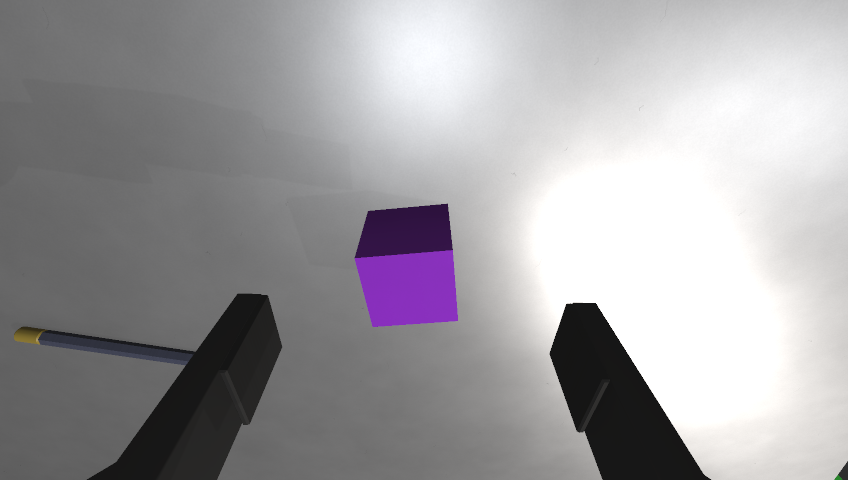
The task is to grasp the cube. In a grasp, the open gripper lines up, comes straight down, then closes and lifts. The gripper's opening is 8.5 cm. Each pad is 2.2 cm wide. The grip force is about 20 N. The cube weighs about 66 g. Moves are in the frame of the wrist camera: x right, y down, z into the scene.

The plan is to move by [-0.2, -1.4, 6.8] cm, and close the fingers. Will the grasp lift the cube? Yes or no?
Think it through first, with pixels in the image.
Open fingertips: [328, 261] and [501, 265]
Their height above the table: 2.4 cm
Way in: clear.
The fingers overlap it by 1.8 cm from their tips.
Width at the pads: 4.3 cm
Once gripped, the pads press on it about 5° from head-on.
Weight: about 66 g
Center of mass: [411, 263], 0.2 cm horizontally from the middle of where it's gripped
The pads can hold that.
Answer: Yes
